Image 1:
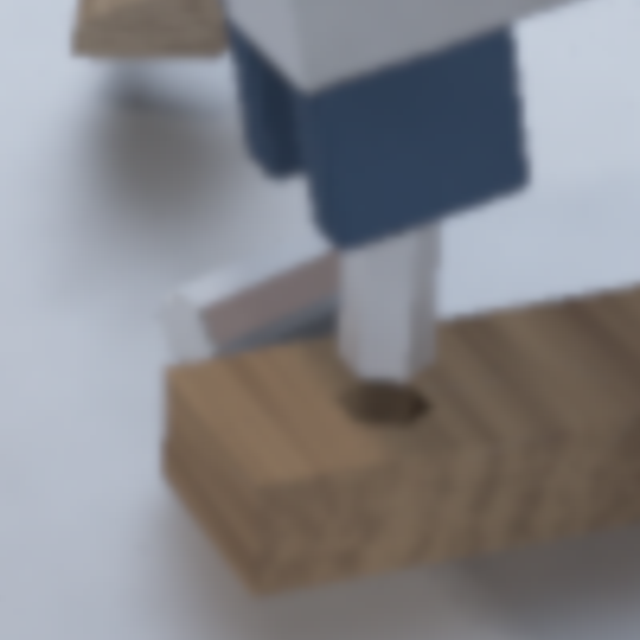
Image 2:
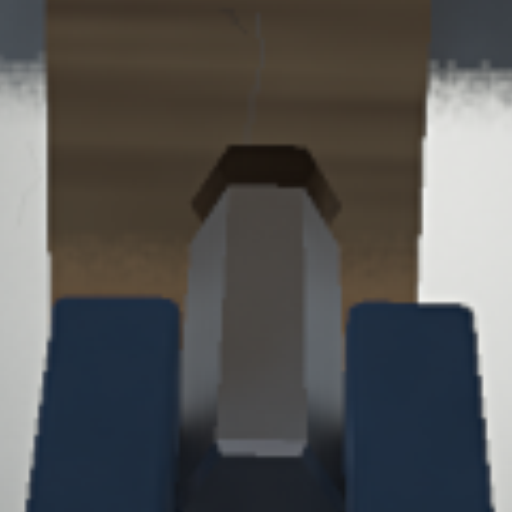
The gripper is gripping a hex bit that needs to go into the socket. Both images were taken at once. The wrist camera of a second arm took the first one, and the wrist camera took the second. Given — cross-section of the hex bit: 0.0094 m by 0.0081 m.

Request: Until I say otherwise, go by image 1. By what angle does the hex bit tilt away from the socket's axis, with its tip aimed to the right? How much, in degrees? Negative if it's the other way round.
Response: 0

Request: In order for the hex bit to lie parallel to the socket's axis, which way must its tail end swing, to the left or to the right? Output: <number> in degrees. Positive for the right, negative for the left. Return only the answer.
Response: 0

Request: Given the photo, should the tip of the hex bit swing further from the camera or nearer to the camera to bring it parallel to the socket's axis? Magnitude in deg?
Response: 0 deg

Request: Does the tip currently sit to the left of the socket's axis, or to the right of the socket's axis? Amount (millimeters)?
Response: 0 mm

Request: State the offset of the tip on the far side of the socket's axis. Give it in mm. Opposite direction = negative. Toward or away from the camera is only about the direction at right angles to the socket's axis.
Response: 0
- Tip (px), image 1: (385, 362)
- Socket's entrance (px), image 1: (384, 403)
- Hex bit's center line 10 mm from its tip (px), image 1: (390, 274)
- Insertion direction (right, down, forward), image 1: [0.02, 0.87, 0.49]
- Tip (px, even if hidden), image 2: (264, 239)
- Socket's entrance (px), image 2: (266, 205)
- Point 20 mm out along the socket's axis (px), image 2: (263, 362)
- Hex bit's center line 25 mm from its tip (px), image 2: (260, 456)
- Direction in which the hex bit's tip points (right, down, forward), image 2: [0.00, -0.34, 0.94]
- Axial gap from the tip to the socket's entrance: 5 mm
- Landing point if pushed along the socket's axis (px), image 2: (265, 206)
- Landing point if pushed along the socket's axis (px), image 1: (383, 403)

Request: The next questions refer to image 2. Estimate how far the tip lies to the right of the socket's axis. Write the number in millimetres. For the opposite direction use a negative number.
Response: 0
